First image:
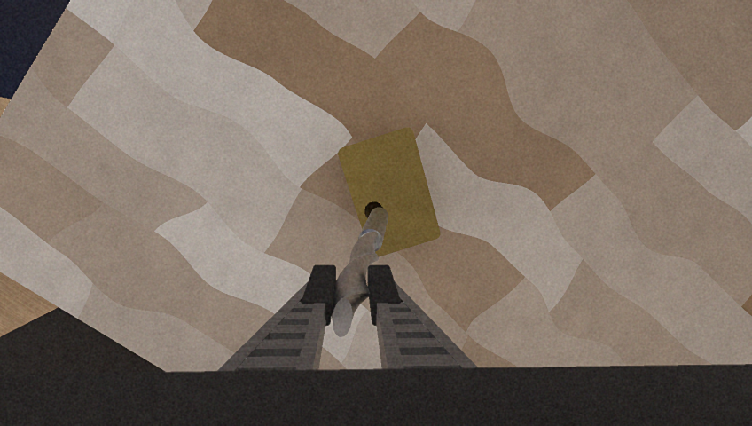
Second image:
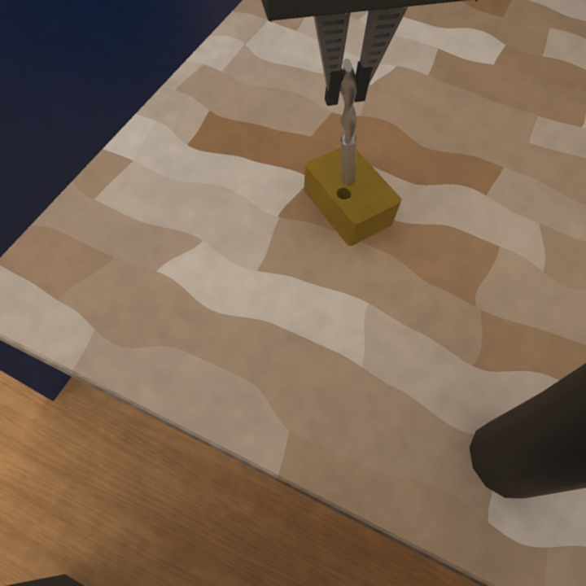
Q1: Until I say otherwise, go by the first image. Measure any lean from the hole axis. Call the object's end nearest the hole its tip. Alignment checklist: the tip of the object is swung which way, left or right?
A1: right
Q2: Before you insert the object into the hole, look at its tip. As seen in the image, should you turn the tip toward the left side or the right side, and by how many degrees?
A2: The left side, 10 degrees
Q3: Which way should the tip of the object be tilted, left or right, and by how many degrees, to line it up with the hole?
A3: Left, 10 degrees
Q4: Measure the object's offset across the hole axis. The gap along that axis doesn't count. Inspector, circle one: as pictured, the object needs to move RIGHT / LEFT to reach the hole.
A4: Left
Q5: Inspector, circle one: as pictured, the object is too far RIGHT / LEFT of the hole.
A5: Right
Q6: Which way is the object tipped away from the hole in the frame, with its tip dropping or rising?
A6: rising
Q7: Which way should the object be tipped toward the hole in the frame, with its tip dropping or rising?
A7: dropping
